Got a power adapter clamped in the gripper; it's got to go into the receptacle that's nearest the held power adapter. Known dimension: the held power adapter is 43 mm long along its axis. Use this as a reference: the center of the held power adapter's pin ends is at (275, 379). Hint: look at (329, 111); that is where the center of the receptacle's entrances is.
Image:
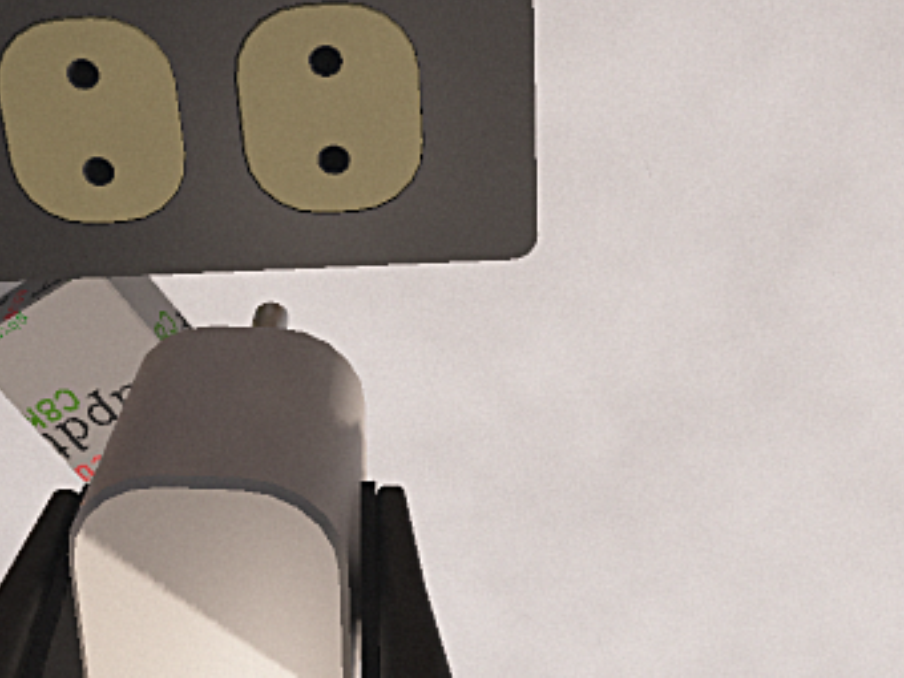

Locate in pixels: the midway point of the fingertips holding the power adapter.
(233, 535)
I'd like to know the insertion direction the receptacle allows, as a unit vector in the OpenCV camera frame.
[0.04, -0.35, 0.94]
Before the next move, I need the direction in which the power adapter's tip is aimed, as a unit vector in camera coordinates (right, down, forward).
[0.08, -0.33, 0.94]
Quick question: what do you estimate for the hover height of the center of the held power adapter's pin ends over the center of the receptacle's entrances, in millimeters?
64.9 mm
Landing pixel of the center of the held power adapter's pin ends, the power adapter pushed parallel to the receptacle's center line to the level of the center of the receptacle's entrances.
(310, 159)
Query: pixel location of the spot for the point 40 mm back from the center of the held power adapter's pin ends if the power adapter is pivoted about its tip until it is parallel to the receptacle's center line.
(235, 634)
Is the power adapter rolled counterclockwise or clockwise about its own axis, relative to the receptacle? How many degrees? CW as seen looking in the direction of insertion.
clockwise, 2.7°
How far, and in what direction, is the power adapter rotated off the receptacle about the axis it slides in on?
2.7 degrees clockwise
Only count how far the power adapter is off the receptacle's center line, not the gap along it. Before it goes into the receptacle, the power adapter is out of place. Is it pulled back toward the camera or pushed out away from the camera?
Pushed out
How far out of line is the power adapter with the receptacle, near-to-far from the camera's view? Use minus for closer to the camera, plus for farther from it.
+9.9 mm
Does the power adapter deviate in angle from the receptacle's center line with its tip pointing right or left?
right
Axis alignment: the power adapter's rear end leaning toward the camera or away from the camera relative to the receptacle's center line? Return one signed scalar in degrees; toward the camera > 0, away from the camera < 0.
0.7
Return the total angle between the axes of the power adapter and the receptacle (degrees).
2.5°
